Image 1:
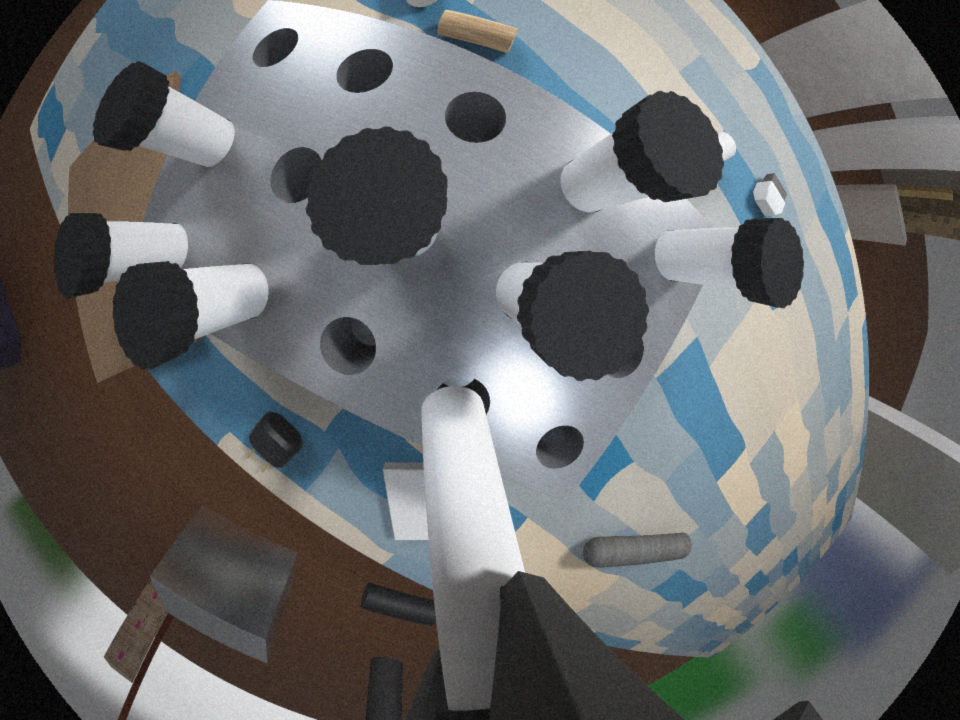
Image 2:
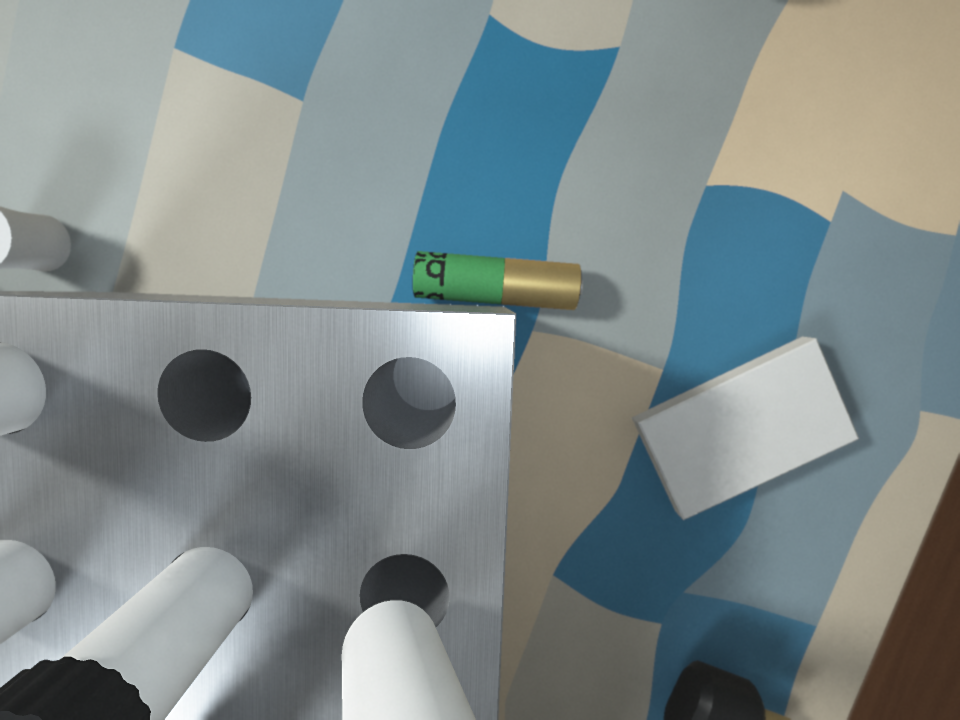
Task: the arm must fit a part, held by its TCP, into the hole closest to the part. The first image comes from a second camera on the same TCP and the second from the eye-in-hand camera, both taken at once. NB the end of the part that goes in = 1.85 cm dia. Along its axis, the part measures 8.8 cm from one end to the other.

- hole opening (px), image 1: (461, 403)
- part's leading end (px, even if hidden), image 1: (452, 408)
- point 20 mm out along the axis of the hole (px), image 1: (466, 432)
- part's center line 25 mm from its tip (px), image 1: (462, 476)
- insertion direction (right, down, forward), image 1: [-0.11, -0.28, 0.95]
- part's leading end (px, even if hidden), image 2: (390, 647)
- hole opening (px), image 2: (404, 596)
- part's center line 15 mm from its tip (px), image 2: (398, 685)
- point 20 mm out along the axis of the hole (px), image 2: (388, 657)
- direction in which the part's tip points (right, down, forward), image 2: [-0.25, 0.08, 0.96]
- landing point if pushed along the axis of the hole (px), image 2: (399, 616)
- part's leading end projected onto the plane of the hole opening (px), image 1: (451, 394)
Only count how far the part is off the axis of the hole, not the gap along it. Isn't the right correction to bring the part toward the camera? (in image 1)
No
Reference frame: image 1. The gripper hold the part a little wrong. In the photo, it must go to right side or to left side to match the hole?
Right side
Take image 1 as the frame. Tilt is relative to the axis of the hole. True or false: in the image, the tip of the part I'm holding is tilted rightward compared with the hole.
False
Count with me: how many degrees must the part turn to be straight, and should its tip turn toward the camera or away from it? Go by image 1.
18 degrees, away from the camera.
